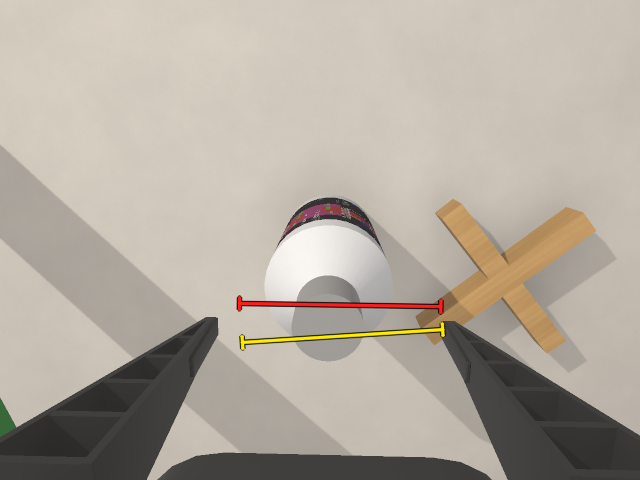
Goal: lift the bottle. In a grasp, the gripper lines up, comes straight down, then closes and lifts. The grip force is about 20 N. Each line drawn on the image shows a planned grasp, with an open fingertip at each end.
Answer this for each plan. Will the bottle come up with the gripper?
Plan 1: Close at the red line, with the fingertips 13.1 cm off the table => Yes
